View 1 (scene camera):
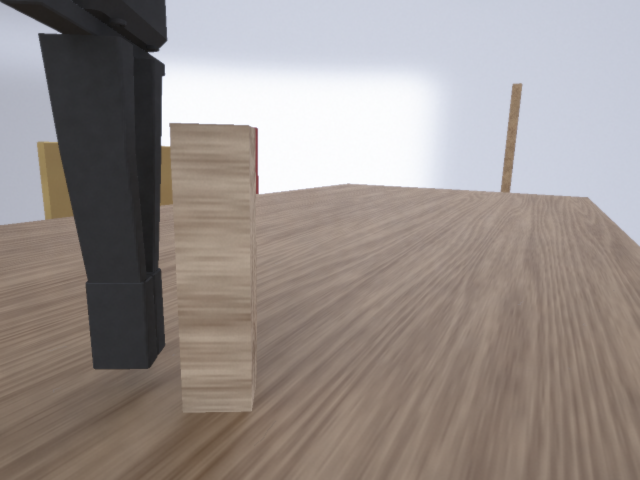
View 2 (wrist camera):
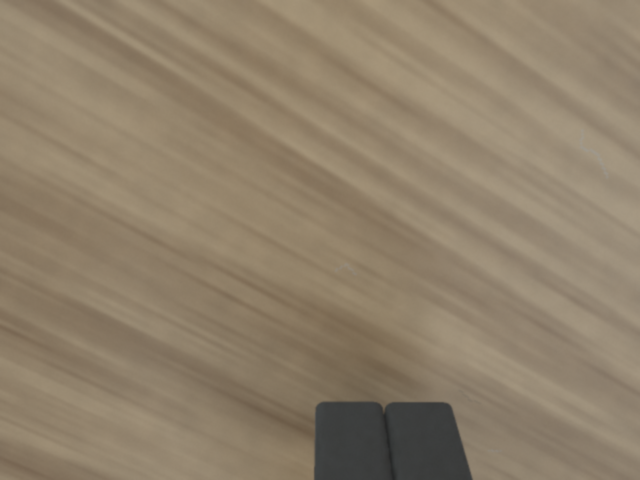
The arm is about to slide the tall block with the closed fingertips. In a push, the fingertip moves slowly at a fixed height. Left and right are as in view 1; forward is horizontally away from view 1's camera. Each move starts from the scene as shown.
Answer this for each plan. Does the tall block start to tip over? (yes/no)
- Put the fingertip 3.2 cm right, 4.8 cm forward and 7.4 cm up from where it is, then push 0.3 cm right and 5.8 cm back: yes
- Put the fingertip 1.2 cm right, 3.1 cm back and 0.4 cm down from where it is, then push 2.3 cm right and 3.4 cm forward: no
